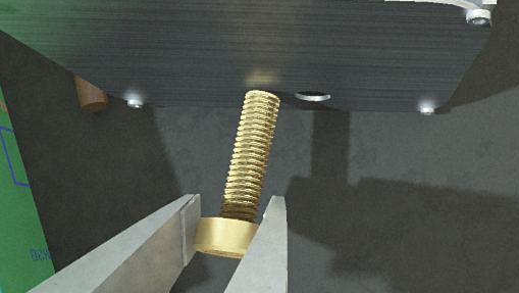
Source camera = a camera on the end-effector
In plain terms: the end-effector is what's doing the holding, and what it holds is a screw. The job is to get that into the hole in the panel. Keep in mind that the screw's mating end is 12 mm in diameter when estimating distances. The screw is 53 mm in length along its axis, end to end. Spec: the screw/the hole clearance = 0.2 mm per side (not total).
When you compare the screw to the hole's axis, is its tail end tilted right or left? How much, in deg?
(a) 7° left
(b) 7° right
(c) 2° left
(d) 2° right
a
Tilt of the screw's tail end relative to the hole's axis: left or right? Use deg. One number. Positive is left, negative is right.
+7
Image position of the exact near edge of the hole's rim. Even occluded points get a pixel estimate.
(313, 91)
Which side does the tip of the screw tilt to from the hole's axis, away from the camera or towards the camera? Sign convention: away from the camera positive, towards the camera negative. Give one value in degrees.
+7
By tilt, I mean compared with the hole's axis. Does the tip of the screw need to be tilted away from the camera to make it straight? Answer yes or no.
no
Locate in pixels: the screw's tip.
(263, 97)
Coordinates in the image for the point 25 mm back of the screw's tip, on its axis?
(248, 167)
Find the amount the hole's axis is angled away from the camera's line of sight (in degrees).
74
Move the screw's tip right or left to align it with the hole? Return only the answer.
Right
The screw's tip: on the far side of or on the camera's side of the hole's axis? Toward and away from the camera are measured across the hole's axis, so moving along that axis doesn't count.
Camera's side
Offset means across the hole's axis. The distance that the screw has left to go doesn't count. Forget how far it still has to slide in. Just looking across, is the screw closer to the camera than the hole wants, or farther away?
closer
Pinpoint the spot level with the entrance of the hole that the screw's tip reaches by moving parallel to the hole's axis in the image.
(263, 90)
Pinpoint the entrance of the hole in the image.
(312, 96)
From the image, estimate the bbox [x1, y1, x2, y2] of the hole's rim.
[294, 91, 330, 100]
